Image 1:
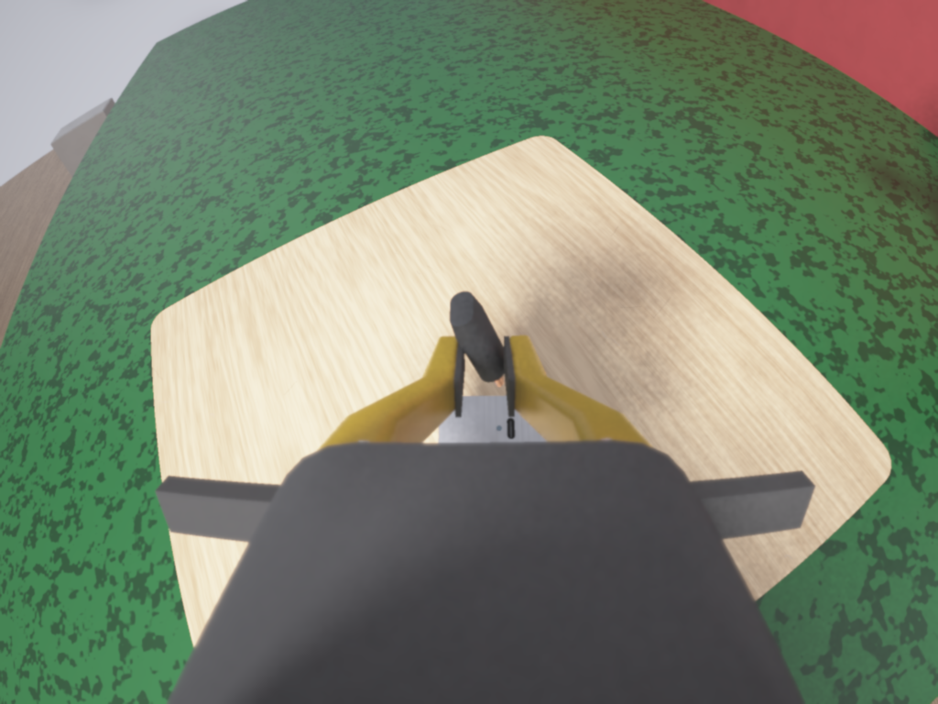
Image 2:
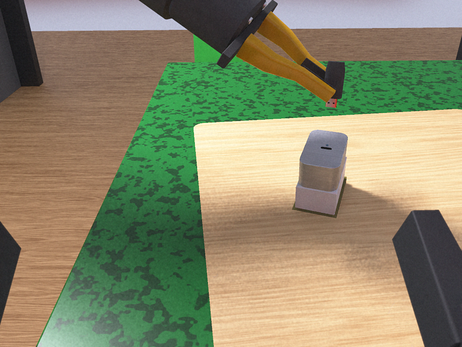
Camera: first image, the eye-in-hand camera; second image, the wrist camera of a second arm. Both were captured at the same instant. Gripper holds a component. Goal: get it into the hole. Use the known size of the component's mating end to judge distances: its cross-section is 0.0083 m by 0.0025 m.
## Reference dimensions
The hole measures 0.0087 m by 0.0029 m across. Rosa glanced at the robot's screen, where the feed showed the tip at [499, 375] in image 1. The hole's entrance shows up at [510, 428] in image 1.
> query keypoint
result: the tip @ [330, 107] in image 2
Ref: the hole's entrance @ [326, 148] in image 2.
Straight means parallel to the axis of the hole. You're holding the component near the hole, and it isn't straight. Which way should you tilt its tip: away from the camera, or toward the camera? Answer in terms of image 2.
away

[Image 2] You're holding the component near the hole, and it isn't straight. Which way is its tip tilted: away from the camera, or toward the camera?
toward

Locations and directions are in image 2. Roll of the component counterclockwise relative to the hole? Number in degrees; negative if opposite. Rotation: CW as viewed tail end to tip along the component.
0

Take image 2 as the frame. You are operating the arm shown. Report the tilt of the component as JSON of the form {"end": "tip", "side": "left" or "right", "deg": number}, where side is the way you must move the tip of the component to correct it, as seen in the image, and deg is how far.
{"end": "tip", "side": "right", "deg": 2}

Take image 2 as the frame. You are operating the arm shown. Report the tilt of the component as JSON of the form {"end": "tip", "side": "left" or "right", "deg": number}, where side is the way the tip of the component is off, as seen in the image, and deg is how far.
{"end": "tip", "side": "left", "deg": 2}

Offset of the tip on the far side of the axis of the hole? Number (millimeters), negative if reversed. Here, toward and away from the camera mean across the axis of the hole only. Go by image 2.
+4.6

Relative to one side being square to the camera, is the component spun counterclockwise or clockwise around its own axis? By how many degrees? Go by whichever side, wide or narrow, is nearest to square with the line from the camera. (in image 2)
Hard to tell from this view: somewhere between 26 deg clockwise and 13 deg counterclockwise. A closer look or another angle would help.
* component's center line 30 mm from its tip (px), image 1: [465, 315]
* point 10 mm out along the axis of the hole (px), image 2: [327, 137]
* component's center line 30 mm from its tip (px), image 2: [335, 65]
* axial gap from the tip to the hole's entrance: 33.8 mm
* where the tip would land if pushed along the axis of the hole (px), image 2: [327, 145]
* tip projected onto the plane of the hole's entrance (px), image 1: [497, 428]

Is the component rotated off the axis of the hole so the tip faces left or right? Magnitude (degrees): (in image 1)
right, 18 deg

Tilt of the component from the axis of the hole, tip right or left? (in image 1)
right

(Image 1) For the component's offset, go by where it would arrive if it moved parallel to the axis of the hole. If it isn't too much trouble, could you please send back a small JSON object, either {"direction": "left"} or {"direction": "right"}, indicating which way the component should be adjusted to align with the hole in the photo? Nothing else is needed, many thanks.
{"direction": "right"}
